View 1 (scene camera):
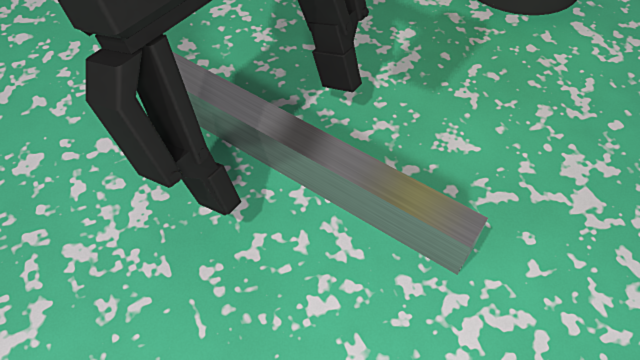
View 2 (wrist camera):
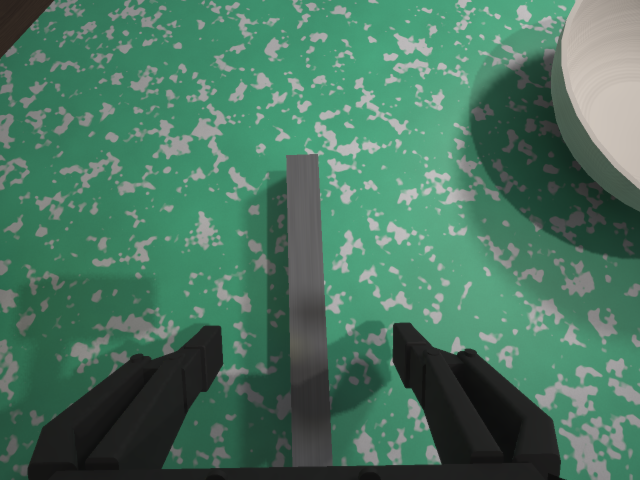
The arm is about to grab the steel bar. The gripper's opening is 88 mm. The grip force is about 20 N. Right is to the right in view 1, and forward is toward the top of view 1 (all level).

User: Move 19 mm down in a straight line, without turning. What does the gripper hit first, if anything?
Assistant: The table
